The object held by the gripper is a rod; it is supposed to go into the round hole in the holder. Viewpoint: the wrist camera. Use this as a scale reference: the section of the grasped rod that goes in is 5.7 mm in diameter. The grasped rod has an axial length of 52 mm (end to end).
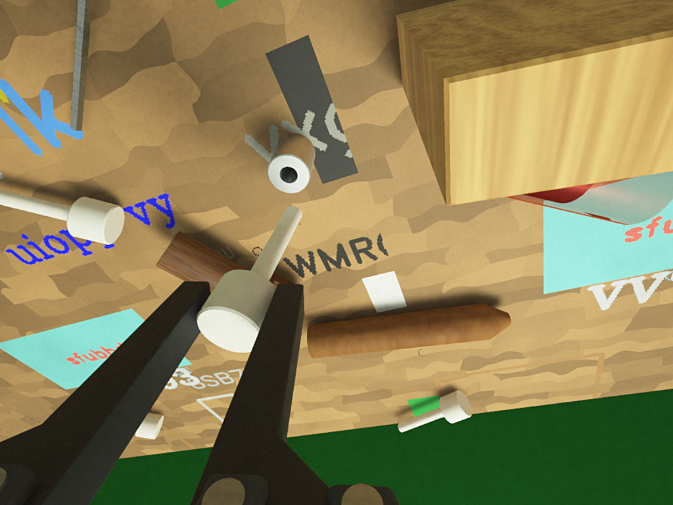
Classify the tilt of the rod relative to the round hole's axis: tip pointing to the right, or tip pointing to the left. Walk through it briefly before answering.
Tip at (294, 212)
50 mm back along its center line: (233, 324)
If it were straight, that would be at (265, 328)
The difference has a component of 32.2 px to the left
At about 4.31 px/mm, that's 32.2 / 4.31 = 7.5 mm
Its back end leans asin(7.5 / 50) = 9° that way, so its tip points to the right
Answer: right
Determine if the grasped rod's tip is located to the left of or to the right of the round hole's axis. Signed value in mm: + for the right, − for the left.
5.2
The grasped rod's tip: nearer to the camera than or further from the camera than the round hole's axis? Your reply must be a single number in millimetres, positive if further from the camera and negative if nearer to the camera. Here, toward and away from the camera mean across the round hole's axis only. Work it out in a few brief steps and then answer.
Tip at (294, 212), round hole at (288, 175)
Gap along the axis ≈ 2.0 mm
Pushed straight in, it lands at (295, 209)
Its miss has a component of 30.7 px further from the camera
Scale that way ≈ 2.56 px/mm
Offset = 30.7 / 2.56 = 12.0 mm
Answer: 12.0
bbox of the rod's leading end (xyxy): [287, 206, 301, 218]
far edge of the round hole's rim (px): (286, 182)
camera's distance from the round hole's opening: 11.8 cm
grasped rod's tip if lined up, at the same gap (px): (287, 177)
